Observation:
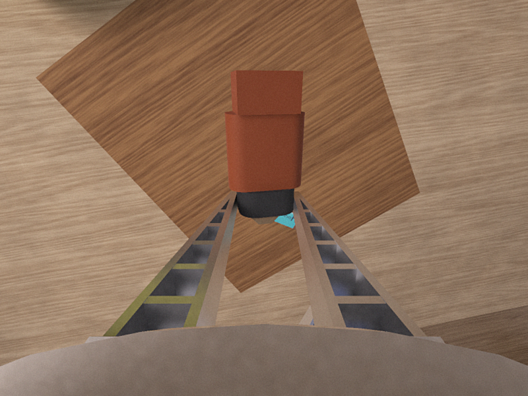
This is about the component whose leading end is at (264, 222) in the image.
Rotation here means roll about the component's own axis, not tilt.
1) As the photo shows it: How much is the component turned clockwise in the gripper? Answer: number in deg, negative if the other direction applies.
-12
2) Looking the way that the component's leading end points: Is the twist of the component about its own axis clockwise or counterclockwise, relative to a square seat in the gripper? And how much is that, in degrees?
counterclockwise, 12°
